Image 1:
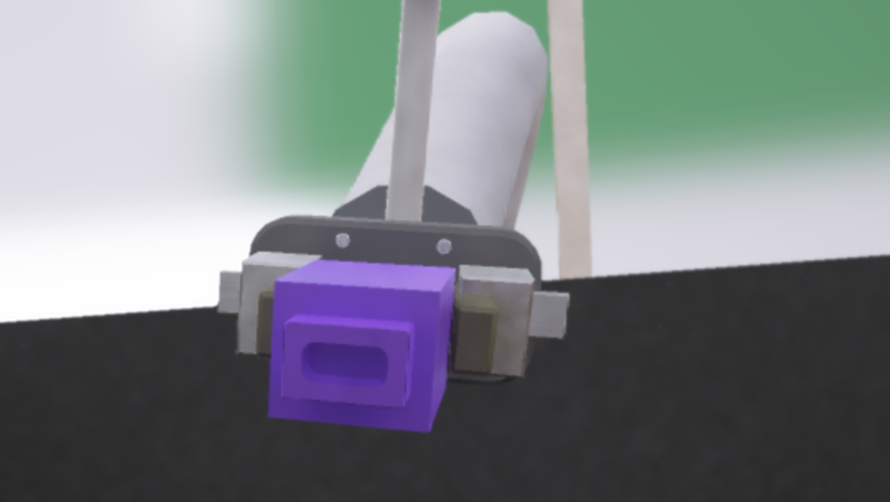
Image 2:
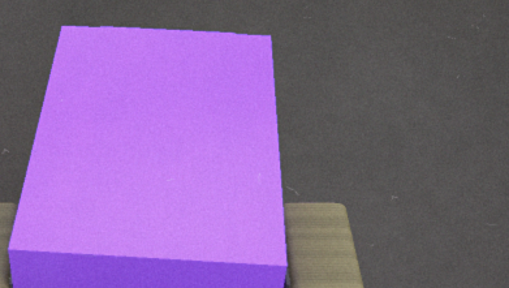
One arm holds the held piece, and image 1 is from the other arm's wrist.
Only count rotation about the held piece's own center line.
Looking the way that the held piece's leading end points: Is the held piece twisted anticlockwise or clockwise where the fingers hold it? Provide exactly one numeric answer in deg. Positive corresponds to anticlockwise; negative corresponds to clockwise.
-1
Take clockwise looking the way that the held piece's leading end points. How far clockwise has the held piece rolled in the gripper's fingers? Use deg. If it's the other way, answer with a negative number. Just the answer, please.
1
